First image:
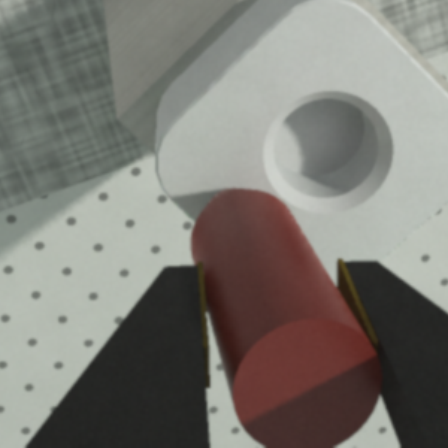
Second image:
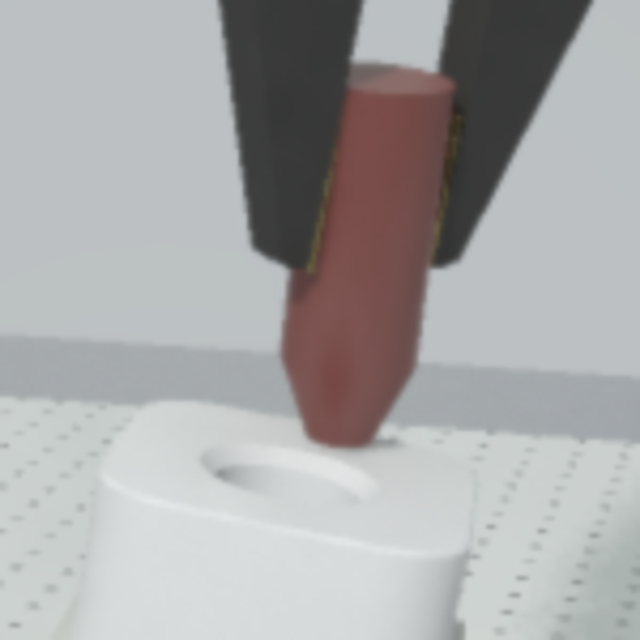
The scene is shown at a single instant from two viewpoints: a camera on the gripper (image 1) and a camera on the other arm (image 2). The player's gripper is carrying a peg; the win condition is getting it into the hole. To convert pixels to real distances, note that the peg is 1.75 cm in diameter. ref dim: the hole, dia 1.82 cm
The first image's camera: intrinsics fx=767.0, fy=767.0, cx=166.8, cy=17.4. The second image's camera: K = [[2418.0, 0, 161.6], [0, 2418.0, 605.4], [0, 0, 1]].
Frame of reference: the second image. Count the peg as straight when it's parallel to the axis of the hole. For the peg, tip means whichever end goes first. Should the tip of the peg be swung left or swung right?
It should be swung left.
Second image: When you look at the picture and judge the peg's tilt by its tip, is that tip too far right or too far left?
The tip is too far right.
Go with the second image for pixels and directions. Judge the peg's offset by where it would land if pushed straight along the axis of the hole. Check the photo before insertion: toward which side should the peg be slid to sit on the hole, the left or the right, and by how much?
The left, 5.1 mm
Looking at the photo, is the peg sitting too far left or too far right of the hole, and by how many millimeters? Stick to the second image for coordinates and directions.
Too far right, 5.1 mm
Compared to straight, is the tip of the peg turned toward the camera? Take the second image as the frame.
No
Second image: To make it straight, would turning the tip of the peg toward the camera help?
Yes
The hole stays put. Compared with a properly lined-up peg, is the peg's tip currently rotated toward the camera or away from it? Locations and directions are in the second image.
The tip is rotated 5° away from the camera.
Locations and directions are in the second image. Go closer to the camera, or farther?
Closer.
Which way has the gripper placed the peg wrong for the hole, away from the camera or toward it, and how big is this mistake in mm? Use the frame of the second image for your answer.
Away from the camera, 18.7 mm.
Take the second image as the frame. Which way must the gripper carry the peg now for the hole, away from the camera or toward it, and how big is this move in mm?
Toward the camera, 18.7 mm.
